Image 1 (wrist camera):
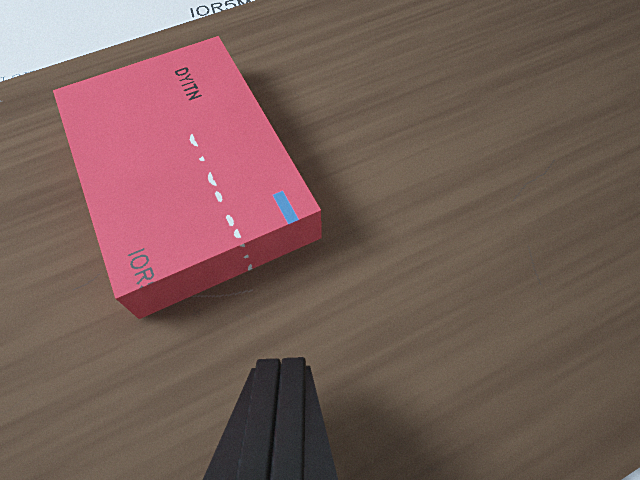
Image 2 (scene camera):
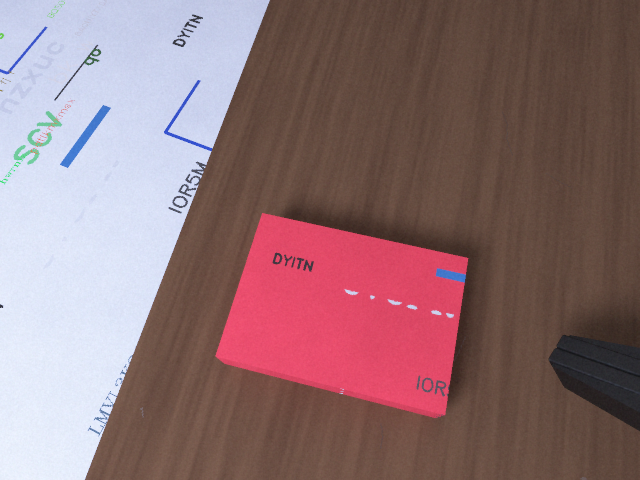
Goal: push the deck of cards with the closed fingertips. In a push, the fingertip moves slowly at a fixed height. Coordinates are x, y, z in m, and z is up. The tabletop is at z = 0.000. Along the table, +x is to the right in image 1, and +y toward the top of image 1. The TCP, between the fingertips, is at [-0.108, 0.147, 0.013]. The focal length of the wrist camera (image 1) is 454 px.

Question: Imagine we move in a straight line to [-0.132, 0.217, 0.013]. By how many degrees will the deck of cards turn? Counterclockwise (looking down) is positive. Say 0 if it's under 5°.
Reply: 9

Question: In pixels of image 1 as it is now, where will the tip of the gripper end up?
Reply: [219, 166]

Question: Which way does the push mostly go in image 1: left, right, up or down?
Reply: up

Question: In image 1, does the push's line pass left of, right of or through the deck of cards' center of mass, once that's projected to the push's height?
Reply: Right of it

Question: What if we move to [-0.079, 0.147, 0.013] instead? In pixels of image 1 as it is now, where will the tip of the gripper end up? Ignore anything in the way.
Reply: [399, 387]

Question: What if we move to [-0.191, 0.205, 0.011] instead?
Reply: [31, 202]

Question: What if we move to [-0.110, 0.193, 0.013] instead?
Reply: [284, 229]

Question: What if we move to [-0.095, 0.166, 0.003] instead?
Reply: [333, 326]
